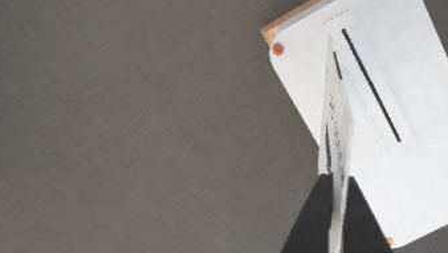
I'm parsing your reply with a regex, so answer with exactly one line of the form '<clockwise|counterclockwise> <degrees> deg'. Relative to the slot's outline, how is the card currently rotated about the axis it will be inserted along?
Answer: clockwise 32.2 deg
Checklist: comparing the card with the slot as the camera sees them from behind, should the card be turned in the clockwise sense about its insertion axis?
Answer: No
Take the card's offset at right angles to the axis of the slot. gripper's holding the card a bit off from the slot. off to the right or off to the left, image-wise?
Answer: to the left
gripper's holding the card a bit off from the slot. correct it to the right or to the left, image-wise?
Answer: to the right
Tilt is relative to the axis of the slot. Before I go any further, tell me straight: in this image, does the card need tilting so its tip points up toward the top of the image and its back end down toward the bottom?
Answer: No
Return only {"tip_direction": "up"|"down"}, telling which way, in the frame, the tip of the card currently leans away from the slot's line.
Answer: {"tip_direction": "up"}
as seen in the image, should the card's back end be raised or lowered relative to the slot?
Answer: it should be raised.
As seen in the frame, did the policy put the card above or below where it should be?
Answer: Below
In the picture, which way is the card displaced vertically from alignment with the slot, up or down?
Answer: Down
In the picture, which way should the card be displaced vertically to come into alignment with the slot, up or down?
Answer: Up
